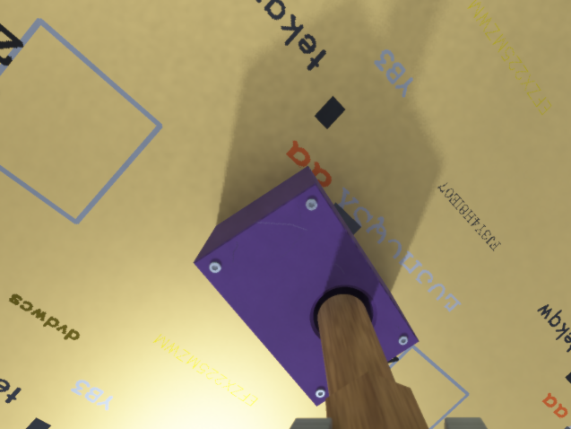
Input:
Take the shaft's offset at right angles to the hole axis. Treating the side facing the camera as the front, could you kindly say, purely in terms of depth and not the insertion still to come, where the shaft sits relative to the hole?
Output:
In front of it

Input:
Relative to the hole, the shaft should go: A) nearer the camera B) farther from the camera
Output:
B

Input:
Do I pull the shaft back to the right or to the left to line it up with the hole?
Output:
right
